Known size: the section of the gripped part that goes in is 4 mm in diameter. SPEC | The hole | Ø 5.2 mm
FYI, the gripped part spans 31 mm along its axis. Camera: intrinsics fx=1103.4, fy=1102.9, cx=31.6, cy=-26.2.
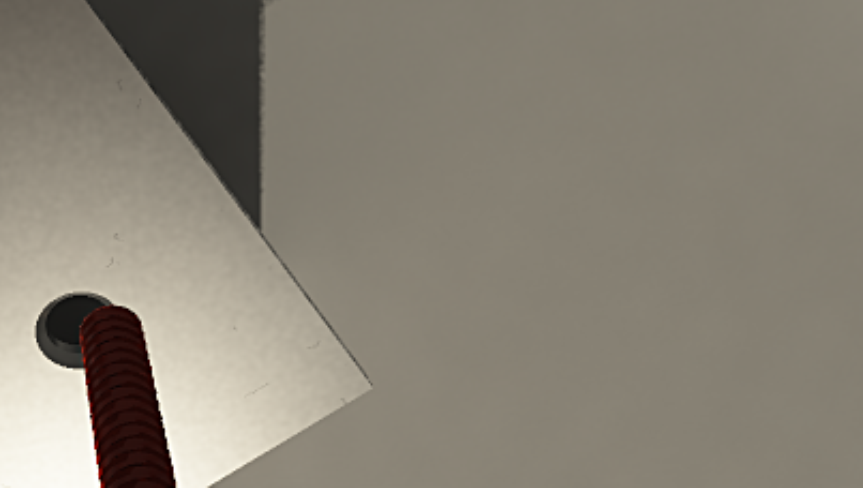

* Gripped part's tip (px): x=110, y=329
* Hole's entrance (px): x=79, y=330
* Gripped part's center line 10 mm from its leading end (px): x=132, y=455
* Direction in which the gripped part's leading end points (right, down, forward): [-0.05, -0.36, 0.93]
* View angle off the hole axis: 35.3 degrees
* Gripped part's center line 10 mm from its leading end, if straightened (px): x=131, y=444

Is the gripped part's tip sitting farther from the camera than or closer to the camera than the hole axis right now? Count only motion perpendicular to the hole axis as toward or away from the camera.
Closer

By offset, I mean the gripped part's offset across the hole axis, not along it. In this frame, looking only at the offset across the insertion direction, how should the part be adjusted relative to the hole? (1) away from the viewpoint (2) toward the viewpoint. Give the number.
1

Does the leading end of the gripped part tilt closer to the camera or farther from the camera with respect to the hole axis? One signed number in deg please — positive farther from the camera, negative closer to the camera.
-4.4

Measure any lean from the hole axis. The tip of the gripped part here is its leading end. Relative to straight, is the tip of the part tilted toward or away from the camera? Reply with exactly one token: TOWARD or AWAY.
TOWARD
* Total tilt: 4.4 degrees
